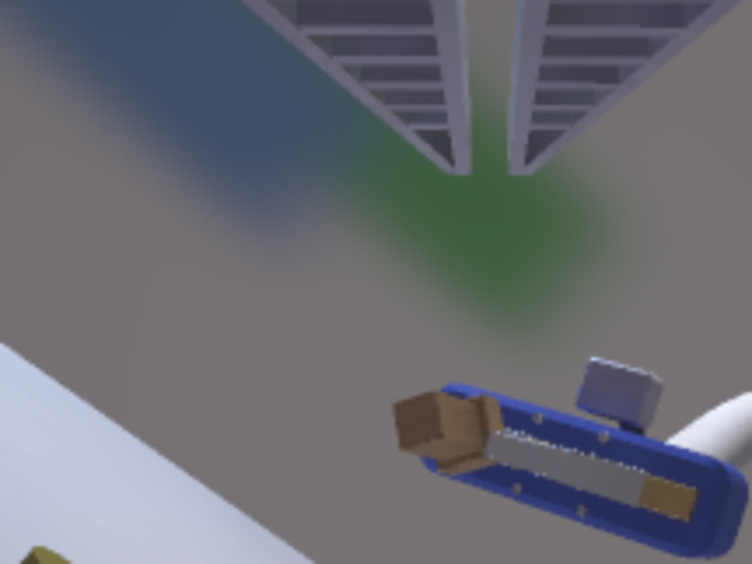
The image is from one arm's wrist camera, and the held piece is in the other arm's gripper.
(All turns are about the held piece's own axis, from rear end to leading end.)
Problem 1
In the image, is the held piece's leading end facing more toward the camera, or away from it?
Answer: Toward
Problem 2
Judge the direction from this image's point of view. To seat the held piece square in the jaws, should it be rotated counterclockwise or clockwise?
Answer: Clockwise
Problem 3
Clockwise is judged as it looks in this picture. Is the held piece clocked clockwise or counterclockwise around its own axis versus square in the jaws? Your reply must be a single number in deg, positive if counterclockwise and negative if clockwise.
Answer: 31
